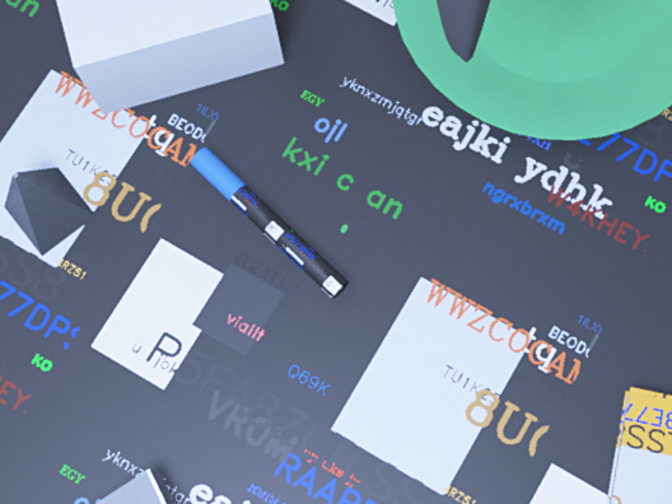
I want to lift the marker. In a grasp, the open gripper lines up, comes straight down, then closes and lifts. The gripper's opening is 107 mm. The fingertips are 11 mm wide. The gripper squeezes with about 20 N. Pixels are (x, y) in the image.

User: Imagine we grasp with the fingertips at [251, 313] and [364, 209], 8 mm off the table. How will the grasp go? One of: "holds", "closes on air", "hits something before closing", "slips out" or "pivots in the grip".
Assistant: holds
